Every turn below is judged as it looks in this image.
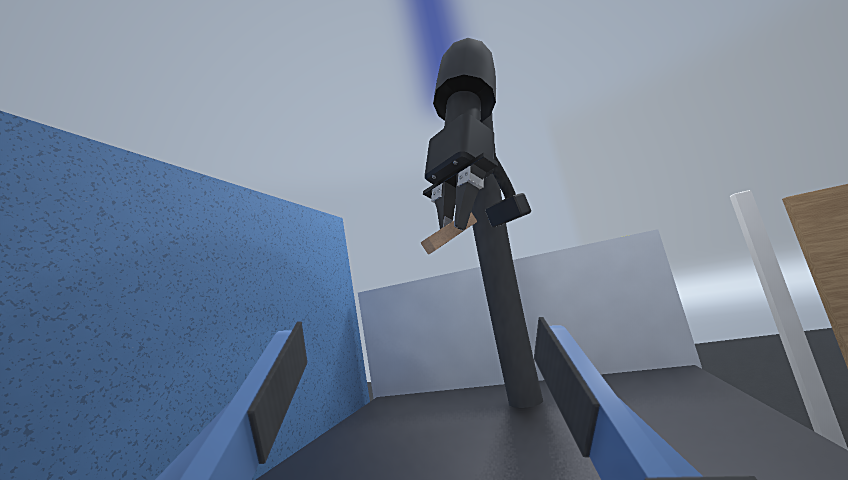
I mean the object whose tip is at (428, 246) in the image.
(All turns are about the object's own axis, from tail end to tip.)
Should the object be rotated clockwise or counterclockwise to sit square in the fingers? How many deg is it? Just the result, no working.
clockwise, 7 deg
